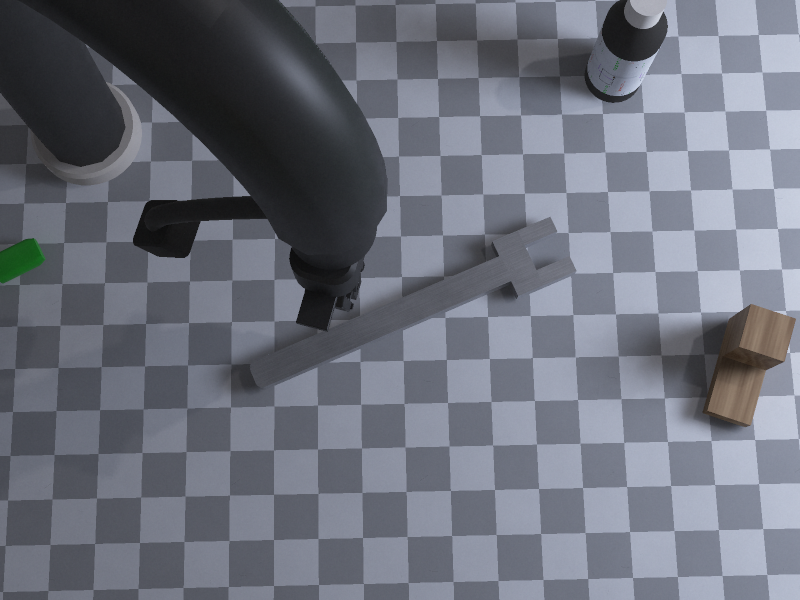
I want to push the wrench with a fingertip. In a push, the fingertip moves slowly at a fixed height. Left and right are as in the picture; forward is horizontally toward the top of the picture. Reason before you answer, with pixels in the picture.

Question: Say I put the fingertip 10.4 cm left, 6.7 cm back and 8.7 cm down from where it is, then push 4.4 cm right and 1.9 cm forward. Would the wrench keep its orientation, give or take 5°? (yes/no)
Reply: Center of mass: (424, 304)
Path: (220, 391) to (275, 367)
Looking along the push, its line passes 0.1 cm left of the center of mass.
That leaves almost no lever to turn it.
Answer: yes
